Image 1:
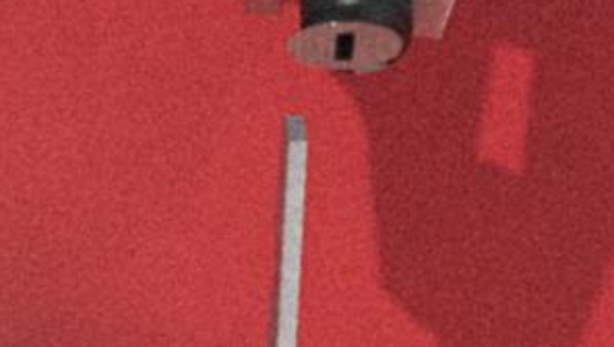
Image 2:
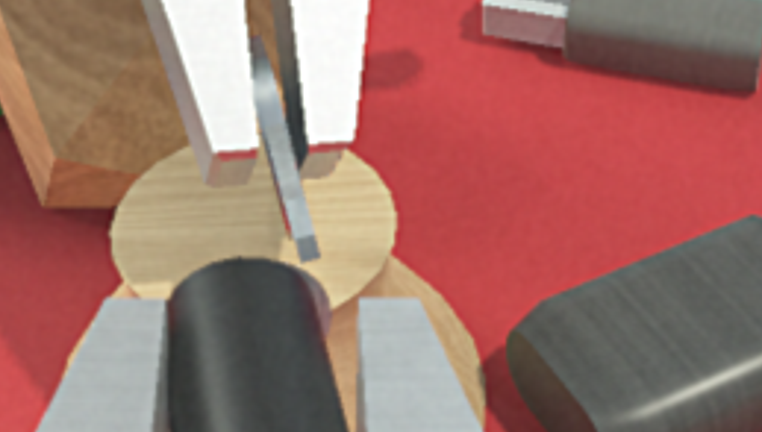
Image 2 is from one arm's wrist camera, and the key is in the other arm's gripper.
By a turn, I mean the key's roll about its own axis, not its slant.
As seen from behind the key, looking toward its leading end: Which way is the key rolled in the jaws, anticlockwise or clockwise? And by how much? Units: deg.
11 degrees clockwise
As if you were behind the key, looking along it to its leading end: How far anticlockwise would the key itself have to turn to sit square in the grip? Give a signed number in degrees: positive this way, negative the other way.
11
